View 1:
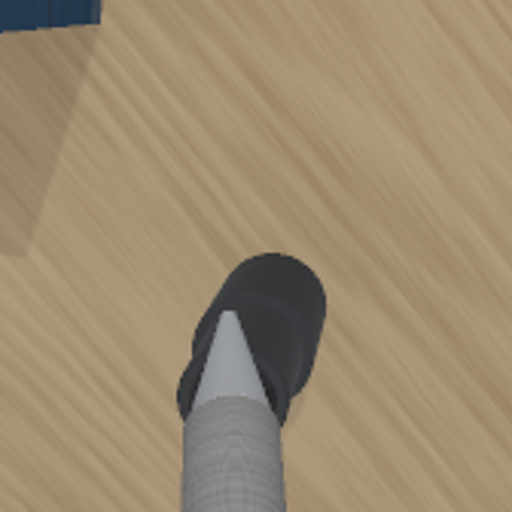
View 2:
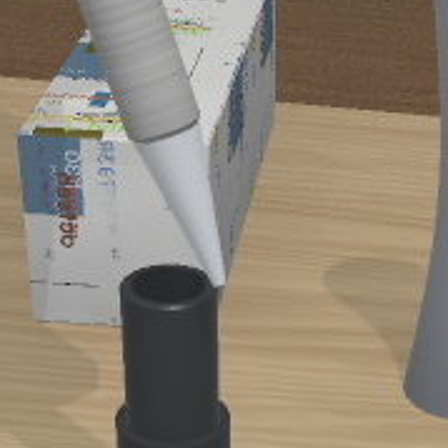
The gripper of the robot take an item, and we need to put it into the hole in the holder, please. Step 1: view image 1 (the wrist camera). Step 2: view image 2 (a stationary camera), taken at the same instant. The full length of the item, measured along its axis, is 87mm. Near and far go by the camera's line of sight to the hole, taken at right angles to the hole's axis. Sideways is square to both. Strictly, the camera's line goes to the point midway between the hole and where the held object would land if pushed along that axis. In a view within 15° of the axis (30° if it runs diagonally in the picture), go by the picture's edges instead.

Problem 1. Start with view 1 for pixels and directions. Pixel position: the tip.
[228, 316]
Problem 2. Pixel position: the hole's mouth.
[232, 400]
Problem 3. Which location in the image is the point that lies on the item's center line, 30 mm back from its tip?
[232, 447]
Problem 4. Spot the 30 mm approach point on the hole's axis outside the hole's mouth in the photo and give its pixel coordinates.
[202, 470]
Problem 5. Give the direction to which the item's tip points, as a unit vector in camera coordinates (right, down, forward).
[-0.14, -0.59, 0.80]
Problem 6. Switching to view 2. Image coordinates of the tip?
[219, 283]
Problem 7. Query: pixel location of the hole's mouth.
[168, 284]
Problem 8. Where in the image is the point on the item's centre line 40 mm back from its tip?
[136, 46]
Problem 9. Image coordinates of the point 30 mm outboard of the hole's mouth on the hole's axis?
[162, 118]
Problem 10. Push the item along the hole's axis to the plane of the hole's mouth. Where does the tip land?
[220, 316]
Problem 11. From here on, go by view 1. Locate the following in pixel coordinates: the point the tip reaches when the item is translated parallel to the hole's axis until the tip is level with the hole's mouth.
[234, 306]
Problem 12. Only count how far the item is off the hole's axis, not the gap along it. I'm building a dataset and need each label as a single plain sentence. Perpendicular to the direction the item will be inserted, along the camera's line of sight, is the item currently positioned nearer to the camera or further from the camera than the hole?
It is positioned nearer to the camera.
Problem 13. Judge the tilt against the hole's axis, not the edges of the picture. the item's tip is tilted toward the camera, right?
yes
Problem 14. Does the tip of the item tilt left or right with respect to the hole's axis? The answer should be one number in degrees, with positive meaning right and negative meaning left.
-15.0
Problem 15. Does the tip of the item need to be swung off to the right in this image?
Yes.
